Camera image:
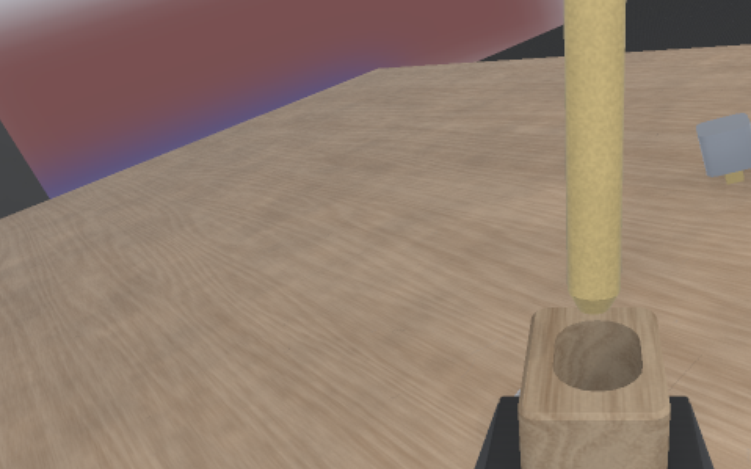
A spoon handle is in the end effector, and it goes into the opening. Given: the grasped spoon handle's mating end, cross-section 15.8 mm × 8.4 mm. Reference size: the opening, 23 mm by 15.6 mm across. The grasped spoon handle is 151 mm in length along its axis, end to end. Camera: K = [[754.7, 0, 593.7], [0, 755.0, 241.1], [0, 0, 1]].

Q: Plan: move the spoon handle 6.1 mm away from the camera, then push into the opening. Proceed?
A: Not yet. Swing the spoon handle's back end 3° toward the camera, pivoting on its leading end. Roll it 3° clockwise, as seen from its back end. Then make that move, and guide it straight in.

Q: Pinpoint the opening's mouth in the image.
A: (597, 353)

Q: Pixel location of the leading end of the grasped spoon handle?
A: (592, 301)

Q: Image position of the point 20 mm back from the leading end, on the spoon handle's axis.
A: (593, 183)

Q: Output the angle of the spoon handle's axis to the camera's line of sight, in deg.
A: 64°

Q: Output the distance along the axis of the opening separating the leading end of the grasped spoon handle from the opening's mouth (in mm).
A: 13.9 mm

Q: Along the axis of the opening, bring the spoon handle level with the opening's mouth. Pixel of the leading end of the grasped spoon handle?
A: (593, 372)
